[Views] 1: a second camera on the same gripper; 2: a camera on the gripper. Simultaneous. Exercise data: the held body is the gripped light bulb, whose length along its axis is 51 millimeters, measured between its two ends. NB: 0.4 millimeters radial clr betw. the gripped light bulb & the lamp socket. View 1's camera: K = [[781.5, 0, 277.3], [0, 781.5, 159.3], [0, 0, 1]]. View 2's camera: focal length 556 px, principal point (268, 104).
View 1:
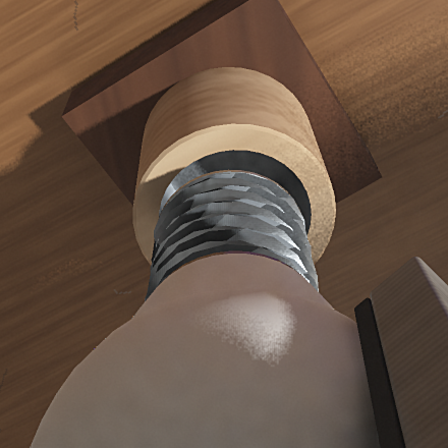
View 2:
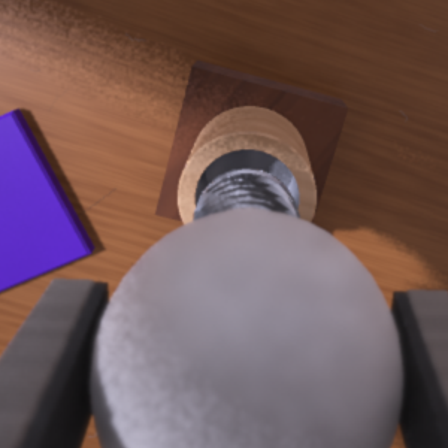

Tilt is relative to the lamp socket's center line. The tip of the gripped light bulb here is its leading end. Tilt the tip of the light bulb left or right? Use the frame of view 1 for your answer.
Left

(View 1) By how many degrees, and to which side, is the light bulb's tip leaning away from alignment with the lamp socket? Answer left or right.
2 degrees, right

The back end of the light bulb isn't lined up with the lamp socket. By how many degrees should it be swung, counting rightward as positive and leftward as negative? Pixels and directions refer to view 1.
+2°

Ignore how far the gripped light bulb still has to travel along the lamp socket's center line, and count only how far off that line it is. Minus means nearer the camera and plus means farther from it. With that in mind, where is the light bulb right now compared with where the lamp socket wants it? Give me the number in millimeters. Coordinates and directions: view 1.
-0.8 mm

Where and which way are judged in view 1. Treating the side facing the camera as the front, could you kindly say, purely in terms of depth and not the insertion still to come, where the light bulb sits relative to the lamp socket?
In front of it

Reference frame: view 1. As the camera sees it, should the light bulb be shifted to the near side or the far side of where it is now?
the far side

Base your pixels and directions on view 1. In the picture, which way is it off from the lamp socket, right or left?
left
